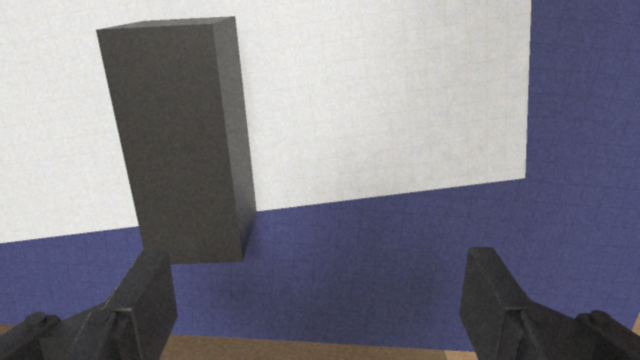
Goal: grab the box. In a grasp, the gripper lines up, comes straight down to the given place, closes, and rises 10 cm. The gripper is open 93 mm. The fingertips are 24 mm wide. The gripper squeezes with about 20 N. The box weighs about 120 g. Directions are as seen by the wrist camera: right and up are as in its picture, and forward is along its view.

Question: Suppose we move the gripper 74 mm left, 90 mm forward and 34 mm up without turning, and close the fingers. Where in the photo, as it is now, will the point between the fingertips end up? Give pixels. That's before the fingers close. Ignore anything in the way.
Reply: (174, 178)

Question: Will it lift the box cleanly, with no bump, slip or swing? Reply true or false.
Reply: false
